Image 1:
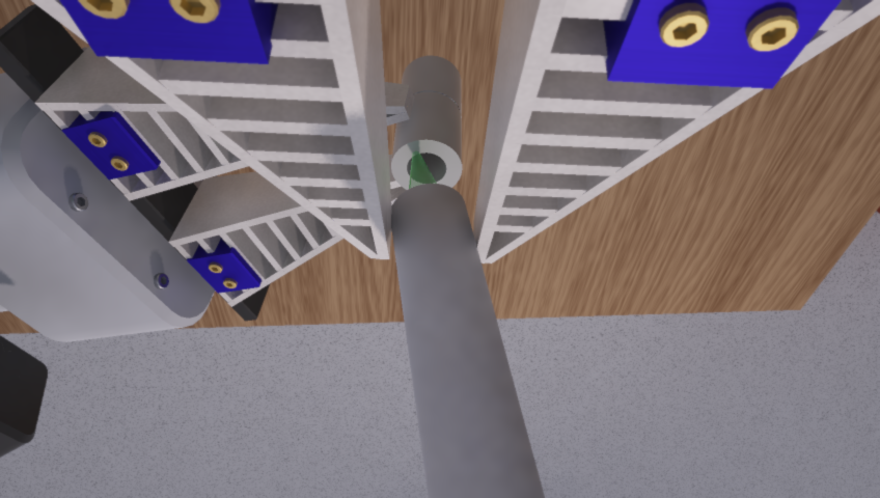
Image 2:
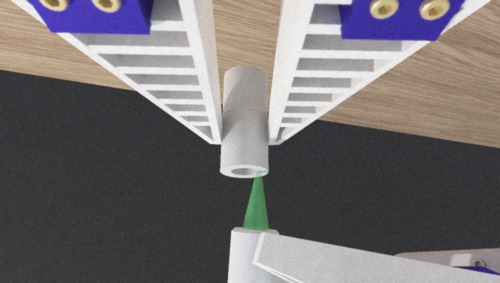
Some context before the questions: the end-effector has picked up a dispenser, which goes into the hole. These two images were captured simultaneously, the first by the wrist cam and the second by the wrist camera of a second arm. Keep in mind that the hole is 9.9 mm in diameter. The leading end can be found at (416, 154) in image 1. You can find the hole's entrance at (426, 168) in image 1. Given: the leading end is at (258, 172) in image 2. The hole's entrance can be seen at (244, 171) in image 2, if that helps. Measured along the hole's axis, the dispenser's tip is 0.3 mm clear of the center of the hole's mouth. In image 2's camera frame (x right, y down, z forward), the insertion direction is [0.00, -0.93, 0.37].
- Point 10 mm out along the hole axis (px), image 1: (425, 195)
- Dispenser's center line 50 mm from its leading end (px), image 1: (449, 320)
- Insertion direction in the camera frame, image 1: [0.01, -0.72, 0.69]
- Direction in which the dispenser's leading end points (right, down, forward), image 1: [-0.16, -0.71, 0.69]
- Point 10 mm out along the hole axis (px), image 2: (244, 199)
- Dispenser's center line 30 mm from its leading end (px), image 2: (253, 259)
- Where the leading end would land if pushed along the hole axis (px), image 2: (258, 171)
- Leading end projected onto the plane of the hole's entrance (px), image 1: (416, 153)
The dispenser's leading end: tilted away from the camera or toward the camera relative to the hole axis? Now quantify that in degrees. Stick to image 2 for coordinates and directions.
Toward, 9 deg
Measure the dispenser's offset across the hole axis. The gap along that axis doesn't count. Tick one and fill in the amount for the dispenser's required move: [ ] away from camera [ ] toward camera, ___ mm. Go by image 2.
Away from camera, 0.7 mm
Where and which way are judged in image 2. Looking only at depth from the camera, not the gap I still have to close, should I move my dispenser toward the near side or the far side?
Toward the far side.
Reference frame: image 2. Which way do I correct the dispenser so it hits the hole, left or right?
left
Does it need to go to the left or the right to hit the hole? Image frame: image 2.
left
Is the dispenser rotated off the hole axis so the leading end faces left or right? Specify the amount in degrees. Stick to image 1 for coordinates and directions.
Left, 10 deg
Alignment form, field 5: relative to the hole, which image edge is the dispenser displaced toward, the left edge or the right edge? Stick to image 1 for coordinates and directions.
Left edge
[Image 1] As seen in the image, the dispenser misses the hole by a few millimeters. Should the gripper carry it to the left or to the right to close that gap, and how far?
To the right, 2.8 mm
